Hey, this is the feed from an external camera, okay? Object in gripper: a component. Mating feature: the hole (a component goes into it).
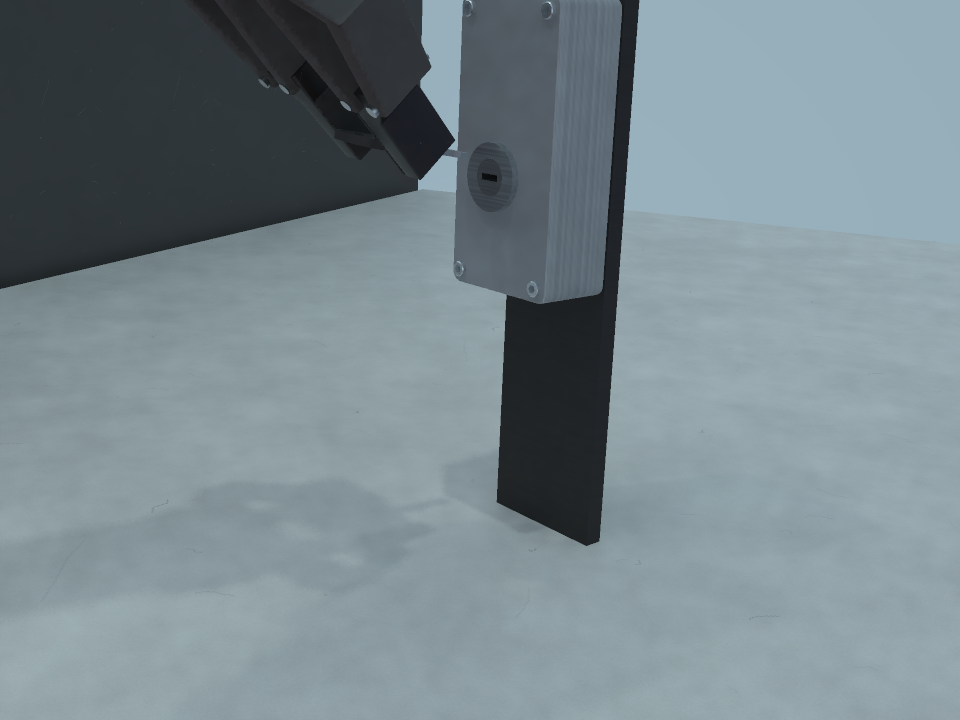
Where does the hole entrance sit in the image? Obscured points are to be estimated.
(489, 177)
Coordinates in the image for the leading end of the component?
(465, 155)
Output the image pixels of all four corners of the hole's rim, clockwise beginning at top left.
(482, 172), (497, 175), (496, 182), (481, 179)
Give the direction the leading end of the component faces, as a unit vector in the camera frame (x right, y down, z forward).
[0.76, 0.01, 0.65]
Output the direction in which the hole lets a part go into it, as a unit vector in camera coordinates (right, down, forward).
[0.76, -0.15, 0.63]
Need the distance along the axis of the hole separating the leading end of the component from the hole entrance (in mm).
9.0 mm
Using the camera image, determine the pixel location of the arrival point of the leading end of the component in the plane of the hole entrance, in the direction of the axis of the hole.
(483, 154)
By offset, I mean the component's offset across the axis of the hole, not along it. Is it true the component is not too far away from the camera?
No
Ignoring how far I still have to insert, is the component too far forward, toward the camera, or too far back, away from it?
It's too far back.
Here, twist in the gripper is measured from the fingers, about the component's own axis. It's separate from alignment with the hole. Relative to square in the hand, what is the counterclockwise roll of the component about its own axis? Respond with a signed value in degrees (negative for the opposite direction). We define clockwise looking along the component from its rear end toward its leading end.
1
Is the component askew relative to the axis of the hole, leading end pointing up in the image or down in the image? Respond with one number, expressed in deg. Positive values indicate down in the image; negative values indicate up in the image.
9
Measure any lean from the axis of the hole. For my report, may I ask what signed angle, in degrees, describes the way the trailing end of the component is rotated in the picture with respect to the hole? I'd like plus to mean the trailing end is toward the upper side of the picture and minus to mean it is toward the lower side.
+9°
